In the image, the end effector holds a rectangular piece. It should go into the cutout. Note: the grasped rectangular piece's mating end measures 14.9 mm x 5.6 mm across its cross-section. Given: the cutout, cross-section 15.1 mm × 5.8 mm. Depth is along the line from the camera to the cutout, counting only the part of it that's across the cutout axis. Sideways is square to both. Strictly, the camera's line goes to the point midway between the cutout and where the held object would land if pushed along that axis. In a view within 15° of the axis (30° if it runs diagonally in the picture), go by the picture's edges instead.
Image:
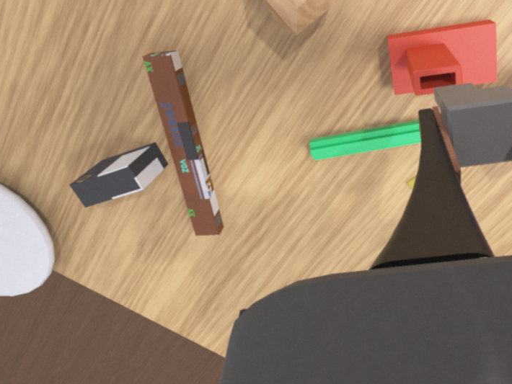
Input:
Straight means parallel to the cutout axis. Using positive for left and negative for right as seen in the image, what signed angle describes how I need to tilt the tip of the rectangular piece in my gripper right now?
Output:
-2°
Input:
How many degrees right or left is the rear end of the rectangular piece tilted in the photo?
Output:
2° right.
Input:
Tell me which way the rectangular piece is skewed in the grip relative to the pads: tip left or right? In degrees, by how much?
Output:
0°
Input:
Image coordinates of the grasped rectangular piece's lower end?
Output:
(453, 91)
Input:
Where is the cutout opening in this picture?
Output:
(437, 80)
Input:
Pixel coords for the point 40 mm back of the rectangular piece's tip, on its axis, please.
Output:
(482, 132)
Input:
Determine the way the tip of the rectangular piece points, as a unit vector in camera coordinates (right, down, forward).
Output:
[0.04, -0.39, 0.92]
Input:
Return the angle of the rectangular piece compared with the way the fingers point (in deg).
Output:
13°
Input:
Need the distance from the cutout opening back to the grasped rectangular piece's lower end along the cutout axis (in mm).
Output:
16 mm
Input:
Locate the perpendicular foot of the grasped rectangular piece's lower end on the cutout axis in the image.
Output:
(443, 92)
